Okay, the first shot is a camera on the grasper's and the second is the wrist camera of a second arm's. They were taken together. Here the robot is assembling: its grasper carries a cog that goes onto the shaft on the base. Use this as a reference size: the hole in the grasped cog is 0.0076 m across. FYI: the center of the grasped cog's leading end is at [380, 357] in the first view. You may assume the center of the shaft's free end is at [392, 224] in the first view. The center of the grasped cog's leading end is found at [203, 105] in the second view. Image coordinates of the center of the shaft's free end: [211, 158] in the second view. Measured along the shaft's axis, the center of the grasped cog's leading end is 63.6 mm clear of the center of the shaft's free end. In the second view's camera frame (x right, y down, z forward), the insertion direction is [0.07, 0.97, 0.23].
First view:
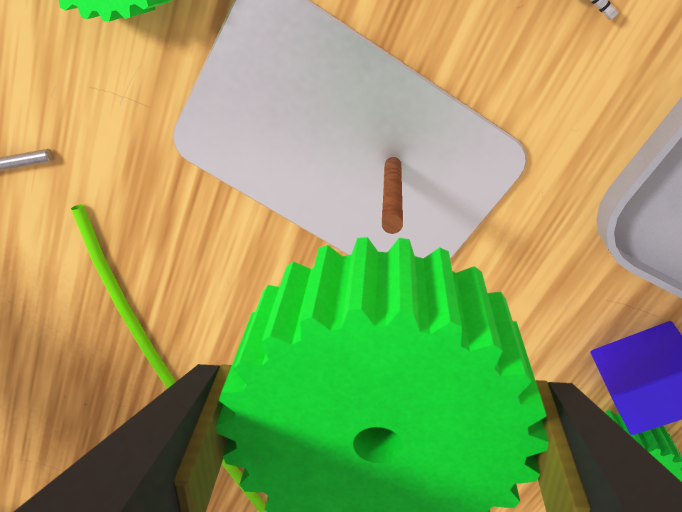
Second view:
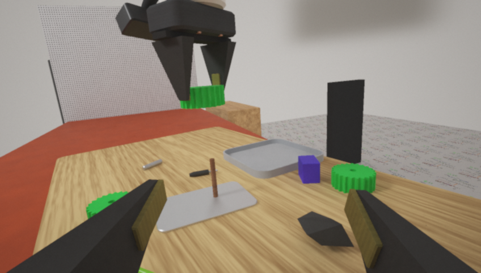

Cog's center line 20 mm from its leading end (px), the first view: [378, 441]
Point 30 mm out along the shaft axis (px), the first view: [391, 279]
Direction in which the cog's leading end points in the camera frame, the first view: [0.09, -0.48, 0.87]
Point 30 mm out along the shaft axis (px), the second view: [209, 134]
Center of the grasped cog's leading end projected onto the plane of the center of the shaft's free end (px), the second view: [208, 159]
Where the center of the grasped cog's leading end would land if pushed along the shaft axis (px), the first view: [385, 213]

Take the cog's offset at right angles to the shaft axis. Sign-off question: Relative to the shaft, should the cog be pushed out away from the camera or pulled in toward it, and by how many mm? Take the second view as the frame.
In toward the camera, 0.8 mm

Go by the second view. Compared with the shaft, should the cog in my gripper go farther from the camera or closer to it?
It should go closer to the camera.

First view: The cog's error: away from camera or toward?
Toward the camera.

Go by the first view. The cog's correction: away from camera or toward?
Away from the camera.
